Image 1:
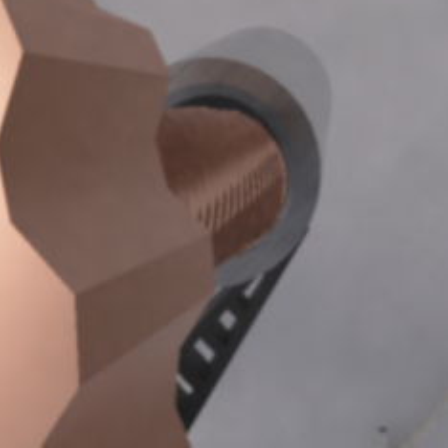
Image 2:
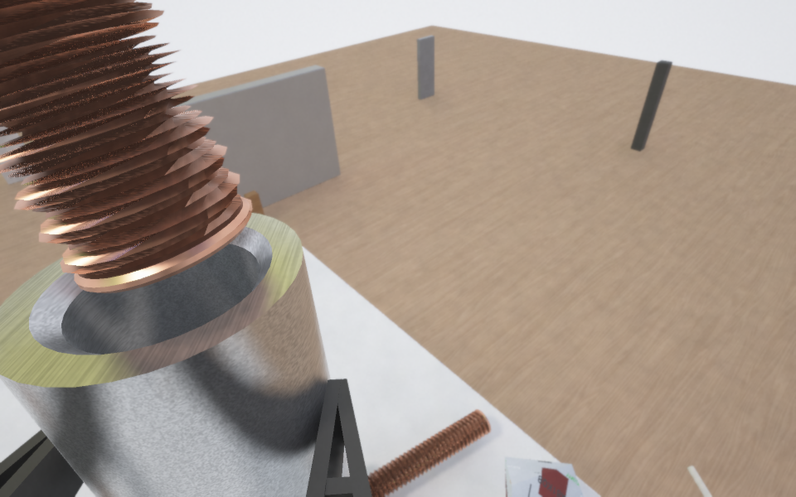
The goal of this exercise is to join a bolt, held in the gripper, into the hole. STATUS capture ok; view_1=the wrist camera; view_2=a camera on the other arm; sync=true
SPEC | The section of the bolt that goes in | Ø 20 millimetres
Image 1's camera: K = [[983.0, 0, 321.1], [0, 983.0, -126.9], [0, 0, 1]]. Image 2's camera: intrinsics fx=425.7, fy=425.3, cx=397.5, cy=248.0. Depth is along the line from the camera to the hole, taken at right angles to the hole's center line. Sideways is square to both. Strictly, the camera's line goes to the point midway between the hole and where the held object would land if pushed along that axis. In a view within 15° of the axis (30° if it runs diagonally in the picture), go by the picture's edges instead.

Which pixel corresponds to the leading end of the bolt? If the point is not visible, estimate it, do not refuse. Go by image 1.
[220, 181]
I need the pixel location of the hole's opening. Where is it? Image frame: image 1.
[208, 171]
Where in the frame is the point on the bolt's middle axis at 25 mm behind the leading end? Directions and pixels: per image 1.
[171, 193]
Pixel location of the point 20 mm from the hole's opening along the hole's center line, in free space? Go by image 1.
[185, 203]
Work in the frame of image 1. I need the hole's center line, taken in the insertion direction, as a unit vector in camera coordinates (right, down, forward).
[0.03, 0.10, 0.99]
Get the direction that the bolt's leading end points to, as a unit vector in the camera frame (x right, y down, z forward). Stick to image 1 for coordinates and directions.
[0.13, 0.24, 0.96]
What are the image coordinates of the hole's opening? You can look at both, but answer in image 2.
[161, 274]
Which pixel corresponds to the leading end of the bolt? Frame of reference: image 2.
[172, 244]
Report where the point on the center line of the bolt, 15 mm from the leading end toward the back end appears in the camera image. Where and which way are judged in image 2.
[95, 113]
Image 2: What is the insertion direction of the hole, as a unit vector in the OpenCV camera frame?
[0.06, 0.85, 0.52]
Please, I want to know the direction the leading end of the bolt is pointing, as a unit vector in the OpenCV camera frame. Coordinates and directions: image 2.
[0.24, 0.84, 0.49]
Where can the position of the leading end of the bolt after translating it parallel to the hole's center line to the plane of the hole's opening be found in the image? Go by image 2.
[181, 268]
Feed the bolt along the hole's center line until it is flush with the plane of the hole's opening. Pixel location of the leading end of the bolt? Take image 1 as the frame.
[223, 176]
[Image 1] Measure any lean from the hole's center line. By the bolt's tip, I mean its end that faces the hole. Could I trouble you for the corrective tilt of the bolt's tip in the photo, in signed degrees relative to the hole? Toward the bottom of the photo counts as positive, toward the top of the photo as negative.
-8°
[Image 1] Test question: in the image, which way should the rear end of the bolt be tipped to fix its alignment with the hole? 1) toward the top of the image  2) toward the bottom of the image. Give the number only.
2
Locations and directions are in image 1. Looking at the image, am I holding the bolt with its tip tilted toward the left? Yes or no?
No
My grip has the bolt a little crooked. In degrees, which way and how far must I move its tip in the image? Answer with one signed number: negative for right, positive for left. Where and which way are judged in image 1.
6°
